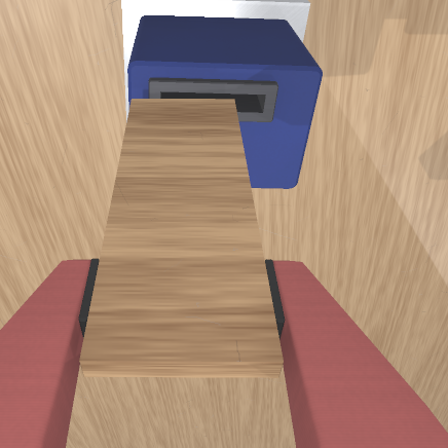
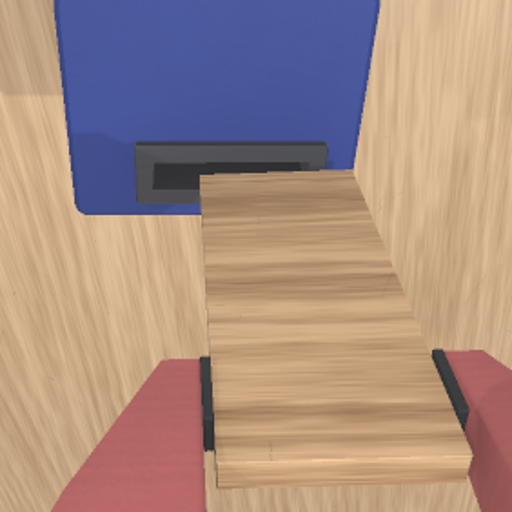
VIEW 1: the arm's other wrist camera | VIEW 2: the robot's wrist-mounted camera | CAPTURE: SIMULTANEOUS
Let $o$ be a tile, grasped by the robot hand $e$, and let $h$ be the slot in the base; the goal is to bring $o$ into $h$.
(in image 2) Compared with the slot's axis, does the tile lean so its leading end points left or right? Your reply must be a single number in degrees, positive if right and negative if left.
-1
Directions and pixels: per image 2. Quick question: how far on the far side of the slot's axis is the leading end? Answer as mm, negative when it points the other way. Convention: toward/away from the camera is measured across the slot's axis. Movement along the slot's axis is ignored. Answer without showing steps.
1.9
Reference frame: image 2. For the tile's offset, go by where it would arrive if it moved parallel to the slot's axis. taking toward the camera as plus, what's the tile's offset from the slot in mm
-1.9 mm
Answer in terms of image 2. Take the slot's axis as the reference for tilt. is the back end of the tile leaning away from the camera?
no
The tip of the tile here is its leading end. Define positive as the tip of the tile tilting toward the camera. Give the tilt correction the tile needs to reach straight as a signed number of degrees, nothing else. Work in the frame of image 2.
3
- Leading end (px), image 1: (183, 105)
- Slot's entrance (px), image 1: (212, 102)
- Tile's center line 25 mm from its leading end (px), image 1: (182, 149)
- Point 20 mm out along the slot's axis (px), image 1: (216, 132)
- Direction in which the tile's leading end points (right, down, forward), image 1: [0.00, -0.59, 0.81]
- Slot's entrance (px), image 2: (230, 176)
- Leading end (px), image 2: (275, 182)
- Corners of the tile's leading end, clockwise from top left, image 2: (199, 174), (351, 169), (349, 191), (200, 196)
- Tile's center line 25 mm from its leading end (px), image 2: (287, 237)
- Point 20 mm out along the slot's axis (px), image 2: (234, 222)
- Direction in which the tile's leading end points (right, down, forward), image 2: [0.00, -0.61, 0.80]
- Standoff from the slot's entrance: 2.9 mm
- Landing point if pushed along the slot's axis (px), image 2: (274, 176)
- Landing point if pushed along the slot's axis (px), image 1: (182, 101)
